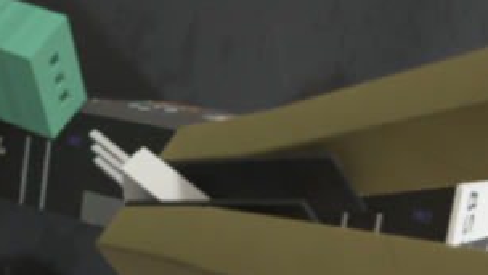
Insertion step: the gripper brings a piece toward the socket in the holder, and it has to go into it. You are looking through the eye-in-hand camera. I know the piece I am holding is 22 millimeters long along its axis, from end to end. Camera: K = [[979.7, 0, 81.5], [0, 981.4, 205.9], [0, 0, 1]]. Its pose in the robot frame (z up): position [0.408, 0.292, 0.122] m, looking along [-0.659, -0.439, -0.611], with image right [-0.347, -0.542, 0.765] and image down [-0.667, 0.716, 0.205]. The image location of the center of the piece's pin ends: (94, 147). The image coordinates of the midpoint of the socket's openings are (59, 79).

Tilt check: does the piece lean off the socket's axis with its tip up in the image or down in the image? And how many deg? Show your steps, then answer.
Tip at (94, 147)
10 mm back along its center line: (144, 187)
If it were straight, that would be at (153, 170)
The difference has a component of 19.4 px down in the image
At about 7.14 px/mm, that's 19.4 / 7.14 = 2.7 mm
Its tail end leans asin(2.7 / 10) = 16° that way, so its tip points up in the image
Answer: up, 16 degrees
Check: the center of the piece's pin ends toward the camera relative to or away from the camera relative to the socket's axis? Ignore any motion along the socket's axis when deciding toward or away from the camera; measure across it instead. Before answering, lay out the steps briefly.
Tip at (94, 147), socket at (59, 79)
Gap along the axis ≈ 3.0 mm
Pushed straight in, it lands at (77, 140)
Its miss has a component of 37.4 px away from the camera
Scale that way ≈ 3.49 px/mm
Offset = 37.4 / 3.49 = 10.7 mm
Answer: away
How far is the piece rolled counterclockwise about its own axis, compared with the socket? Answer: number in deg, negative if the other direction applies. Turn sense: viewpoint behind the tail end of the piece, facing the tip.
4
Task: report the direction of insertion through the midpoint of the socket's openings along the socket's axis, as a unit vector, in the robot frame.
[0.22, 0.00, -0.98]
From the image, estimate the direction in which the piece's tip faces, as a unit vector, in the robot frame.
[0.37, -0.22, -0.90]
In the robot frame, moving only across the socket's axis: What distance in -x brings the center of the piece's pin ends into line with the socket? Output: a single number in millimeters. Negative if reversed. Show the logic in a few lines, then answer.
Move down in the image ≈ -7.1 mm, along [-0.56, 0.82, -0.13]
Move away from the camera ≈ -10.7 mm, along [-0.80, -0.57, -0.18]
x: -7.1 × -0.56 + -10.7 × -0.8 = 12.5 mm
Answer: -12.5
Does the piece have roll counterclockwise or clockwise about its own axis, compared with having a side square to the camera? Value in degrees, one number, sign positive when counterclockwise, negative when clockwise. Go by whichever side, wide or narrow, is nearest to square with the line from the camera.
-22
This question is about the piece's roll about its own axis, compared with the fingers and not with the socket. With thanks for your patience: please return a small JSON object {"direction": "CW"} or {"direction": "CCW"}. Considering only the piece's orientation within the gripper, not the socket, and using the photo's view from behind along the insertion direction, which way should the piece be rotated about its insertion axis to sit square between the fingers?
{"direction": "CW"}
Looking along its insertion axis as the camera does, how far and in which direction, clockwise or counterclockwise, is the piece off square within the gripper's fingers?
It's 5° counterclockwise off square in the fingers.
